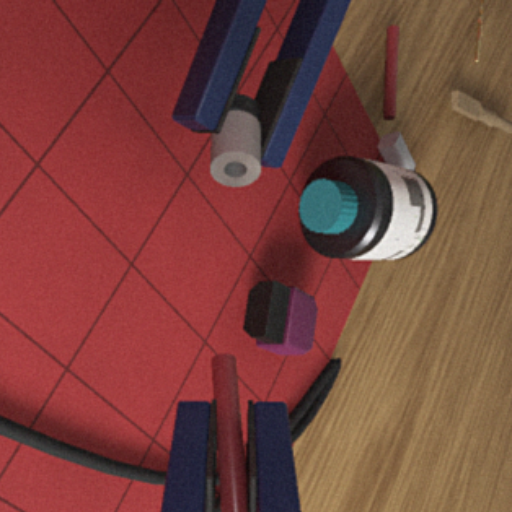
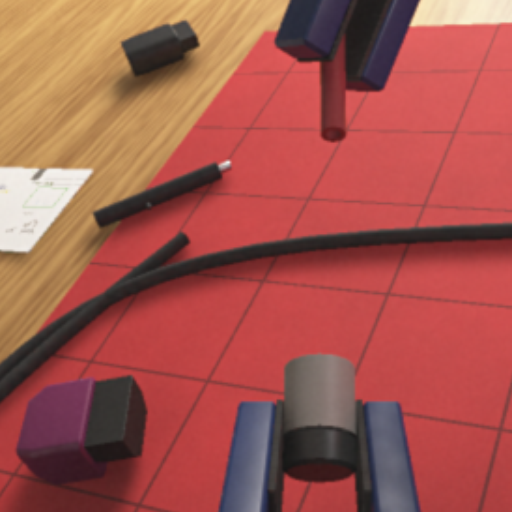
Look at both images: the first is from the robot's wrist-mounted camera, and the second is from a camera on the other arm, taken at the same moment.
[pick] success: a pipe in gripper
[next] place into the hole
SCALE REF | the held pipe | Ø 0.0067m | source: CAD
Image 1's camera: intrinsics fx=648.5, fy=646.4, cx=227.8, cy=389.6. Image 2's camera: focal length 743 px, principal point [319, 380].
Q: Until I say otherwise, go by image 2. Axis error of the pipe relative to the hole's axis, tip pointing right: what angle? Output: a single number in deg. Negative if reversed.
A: 0.3

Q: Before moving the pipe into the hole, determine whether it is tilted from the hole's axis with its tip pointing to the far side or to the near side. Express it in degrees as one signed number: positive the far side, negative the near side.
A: 7.4

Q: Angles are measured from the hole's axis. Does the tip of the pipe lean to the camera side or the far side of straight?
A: It leans to the far side, by 7.4°.

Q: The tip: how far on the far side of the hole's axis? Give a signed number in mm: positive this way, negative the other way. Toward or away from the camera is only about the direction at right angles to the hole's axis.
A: -0.2
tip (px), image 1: [223, 359]
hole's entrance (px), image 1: [235, 169]
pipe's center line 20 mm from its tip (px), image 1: [228, 427]
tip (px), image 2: [333, 134]
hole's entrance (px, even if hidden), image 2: [319, 369]
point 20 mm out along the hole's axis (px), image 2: [319, 290]
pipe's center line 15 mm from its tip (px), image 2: [332, 84]
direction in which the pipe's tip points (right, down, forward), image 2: [0.01, 0.96, -0.28]
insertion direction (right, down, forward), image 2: [0.00, 0.92, -0.40]
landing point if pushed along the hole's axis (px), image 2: [335, 368]
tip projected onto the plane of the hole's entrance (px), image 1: [226, 164]
